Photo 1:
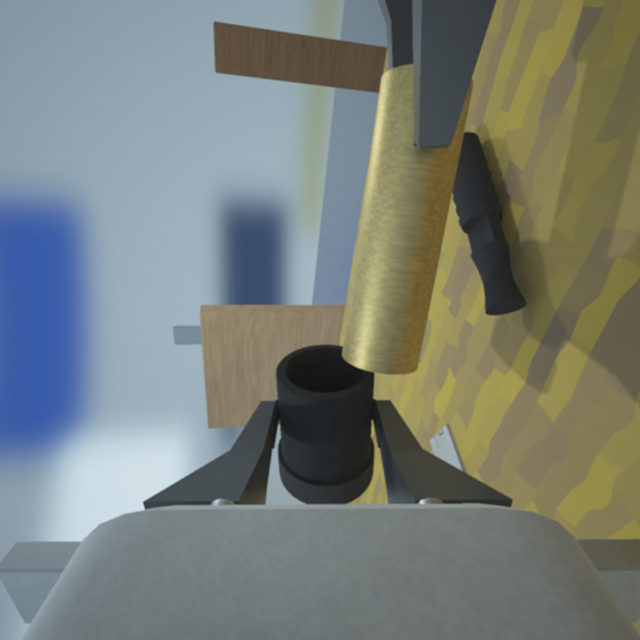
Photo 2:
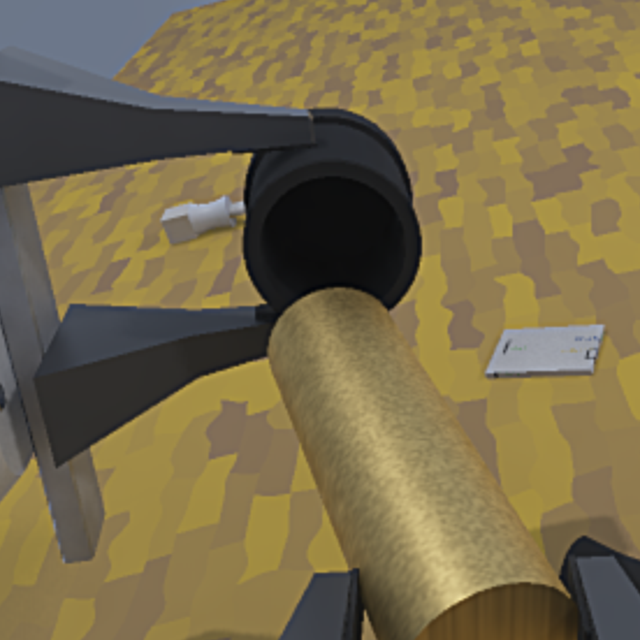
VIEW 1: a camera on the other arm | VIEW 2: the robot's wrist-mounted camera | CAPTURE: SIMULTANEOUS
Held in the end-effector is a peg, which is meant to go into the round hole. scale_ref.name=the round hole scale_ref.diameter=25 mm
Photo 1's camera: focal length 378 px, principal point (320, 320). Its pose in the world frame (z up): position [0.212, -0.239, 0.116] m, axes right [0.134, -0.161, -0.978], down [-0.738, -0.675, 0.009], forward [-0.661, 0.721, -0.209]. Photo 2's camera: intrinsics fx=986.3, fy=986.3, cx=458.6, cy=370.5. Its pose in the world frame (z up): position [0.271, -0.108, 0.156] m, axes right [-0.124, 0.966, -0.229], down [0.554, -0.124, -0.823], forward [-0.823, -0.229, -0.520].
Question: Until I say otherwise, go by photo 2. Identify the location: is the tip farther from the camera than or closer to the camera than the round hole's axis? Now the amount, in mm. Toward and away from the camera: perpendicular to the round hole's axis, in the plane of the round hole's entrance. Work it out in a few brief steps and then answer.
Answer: Photo 2: tip at (333, 346), round hole at (333, 248)
Photo 1: tip at (379, 359), round hole at (325, 368)
Let g be the gap along the axis, d the offset away from photo 2's camera, and s the offset to the right in photo 2
s ≈ -1.4 mm
In photo 2 it looks 16.9 mm out along the axis: 0.3 g + 0.95 d + 0.01 s = 16.9
In photo 1 it looks 2.4 mm out along the axis: 0.84 g - 0.01 d + 0.55 s = 2.4
Solving: g = 4.0 mm, d = 16.6 mm
Answer: 16.6 mm farther

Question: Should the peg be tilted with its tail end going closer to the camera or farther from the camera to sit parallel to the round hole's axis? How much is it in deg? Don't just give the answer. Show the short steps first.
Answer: Tip at (333, 346)
50 mm back along its center line: (424, 525)
If it were straight, that would be at (343, 497)
The difference has a component of 41.3 px farther from the camera
At about 6.48 px/mm, that's 41.3 / 6.48 = 6.4 mm
Its tail end leans asin(6.4 / 50) = 7° that way, so its tip points closer to the camera
Answer: 7° closer

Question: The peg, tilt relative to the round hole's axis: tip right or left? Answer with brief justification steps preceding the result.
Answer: Tip at (333, 346)
50 mm back along its center line: (424, 525)
If it were straight, that would be at (343, 497)
The difference has a component of 79.2 px right
At about 7.64 px/mm, that's 79.2 / 7.64 = 10.4 mm
Its tail end leans asin(10.4 / 50) = 12° that way, so its tip points left
Answer: left
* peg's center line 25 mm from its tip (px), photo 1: (393, 277)
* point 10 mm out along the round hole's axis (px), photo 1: (324, 340)
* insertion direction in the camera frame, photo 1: [0.02, 0.90, 0.44]
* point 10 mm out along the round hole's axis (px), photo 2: (335, 267)
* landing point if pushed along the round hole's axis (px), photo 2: (332, 337)
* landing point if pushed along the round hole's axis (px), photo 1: (378, 371)

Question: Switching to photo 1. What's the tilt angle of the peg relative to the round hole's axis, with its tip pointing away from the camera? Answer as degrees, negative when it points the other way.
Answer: -12
